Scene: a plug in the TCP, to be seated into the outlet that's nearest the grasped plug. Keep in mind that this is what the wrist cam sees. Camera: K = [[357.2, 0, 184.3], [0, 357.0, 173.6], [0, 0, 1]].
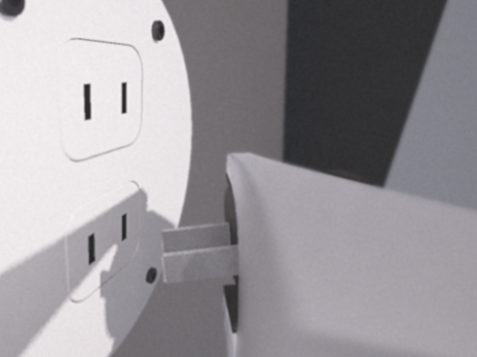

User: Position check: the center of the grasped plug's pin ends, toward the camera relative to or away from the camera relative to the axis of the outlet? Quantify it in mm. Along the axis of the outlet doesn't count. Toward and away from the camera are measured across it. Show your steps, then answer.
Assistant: Leading end at (162, 254), outlet at (108, 237)
Gap along the axis ≈ 13.2 mm
Pushed straight in, it lands at (113, 241)
Its miss has a component of 5.9 px away from the camera
Scale that way ≈ 2.19 px/mm
Offset = 5.9 / 2.19 = 2.7 mm
Final answer: 2.7 mm away
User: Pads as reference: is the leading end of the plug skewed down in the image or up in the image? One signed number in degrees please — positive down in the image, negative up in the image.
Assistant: 5
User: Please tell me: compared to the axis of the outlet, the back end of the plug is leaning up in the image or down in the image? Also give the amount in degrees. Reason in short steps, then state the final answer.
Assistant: Leading end at (162, 254)
10 mm back along its center line: (205, 249)
If it were straight, that would be at (202, 266)
The difference has a component of 17.1 px up in the image
At about 4.57 px/mm, that's 17.1 / 4.57 = 3.7 mm
Its back end leans asin(3.7 / 10) = 22° that way, so its leading end points down in the image
Final answer: 22 degrees up
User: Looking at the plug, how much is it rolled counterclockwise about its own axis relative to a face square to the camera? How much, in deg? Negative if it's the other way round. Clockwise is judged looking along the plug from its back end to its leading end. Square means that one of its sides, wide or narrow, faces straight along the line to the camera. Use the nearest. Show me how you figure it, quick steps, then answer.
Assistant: Across its leading end, its midline runs from (160, 242) to (163, 267)
Square to the camera, that would run from (160, 240) to (163, 269)
So it's rolled about 27° counterclockwise
Final answer: 27
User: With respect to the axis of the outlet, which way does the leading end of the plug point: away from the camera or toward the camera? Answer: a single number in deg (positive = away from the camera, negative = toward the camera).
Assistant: -21
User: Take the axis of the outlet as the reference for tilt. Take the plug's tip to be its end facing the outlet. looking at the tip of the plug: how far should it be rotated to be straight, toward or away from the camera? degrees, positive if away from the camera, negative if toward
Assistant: +21°
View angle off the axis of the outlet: 58 degrees
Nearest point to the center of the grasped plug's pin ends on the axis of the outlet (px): (158, 251)
